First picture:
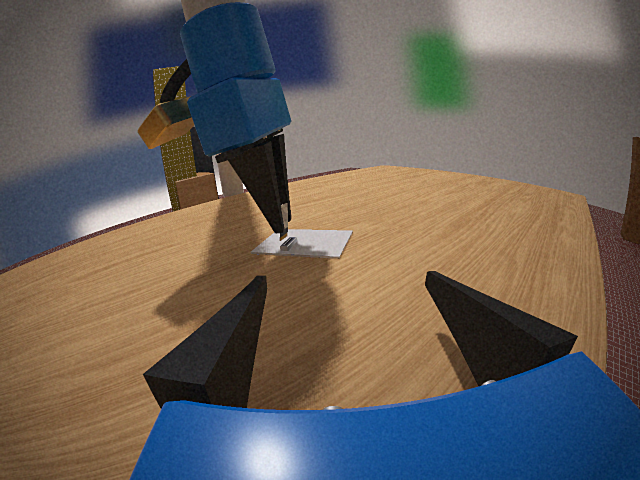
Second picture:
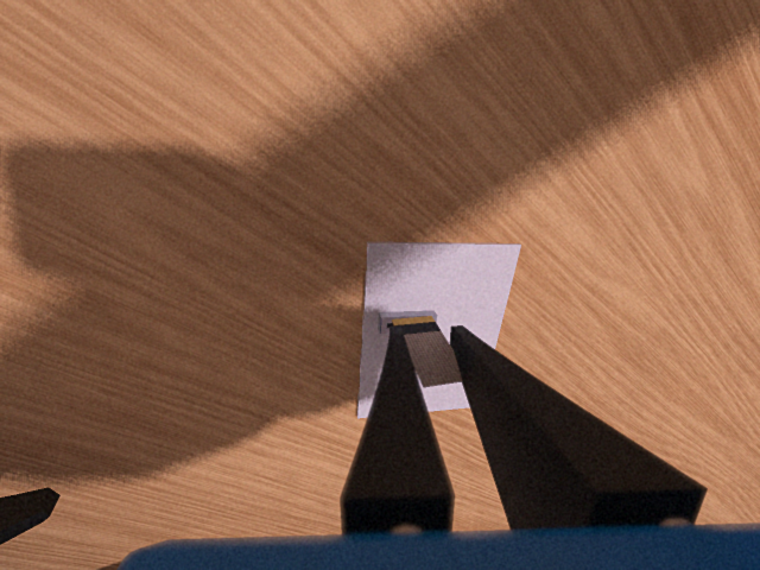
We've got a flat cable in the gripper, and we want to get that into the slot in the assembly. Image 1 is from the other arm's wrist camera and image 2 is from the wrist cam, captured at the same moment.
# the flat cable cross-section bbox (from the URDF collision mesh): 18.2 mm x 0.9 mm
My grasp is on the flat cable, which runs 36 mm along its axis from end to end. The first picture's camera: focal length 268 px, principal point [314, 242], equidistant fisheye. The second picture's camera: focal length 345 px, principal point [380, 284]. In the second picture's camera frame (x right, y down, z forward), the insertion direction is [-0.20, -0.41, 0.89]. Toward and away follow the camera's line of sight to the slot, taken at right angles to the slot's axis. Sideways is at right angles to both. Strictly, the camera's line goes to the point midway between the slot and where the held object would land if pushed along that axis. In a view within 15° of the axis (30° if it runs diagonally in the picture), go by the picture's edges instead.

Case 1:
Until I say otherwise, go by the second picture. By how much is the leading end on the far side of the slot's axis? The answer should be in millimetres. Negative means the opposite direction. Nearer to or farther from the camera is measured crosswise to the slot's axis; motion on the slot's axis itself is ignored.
-4
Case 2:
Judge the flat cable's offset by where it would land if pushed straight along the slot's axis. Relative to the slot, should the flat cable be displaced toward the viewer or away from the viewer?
Away from the viewer
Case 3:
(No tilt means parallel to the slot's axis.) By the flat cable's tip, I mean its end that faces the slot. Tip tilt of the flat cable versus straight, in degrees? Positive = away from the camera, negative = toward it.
-9°
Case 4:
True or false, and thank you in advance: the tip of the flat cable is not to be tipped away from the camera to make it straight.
False
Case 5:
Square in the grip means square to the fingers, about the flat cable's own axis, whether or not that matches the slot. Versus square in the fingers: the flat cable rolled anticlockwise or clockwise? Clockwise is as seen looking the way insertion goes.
clockwise
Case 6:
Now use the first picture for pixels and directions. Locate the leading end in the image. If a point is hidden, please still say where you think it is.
[283, 238]
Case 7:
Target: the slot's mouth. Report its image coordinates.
[288, 241]
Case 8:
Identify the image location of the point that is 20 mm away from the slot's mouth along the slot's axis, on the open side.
[286, 222]
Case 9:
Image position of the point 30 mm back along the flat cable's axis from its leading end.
[284, 210]
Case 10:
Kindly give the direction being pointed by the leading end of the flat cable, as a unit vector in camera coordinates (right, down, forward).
[-0.06, 0.94, 0.34]
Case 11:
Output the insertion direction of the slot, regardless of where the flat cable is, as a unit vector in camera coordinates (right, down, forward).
[0.09, 0.92, 0.37]
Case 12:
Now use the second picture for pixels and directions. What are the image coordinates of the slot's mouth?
[409, 325]
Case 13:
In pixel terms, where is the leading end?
[411, 318]
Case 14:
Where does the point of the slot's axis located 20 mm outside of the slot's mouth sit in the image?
[422, 351]
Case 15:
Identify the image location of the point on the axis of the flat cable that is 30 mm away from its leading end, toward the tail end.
[440, 369]
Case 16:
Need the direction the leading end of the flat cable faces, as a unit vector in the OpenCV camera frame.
[-0.26, -0.53, 0.80]
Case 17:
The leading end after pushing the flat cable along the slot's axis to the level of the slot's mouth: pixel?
[410, 315]
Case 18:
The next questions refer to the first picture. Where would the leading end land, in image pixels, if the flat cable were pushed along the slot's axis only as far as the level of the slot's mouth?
[284, 241]
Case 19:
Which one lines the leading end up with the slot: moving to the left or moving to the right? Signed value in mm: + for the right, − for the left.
5
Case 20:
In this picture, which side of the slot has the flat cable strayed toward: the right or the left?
It has strayed toward the left.
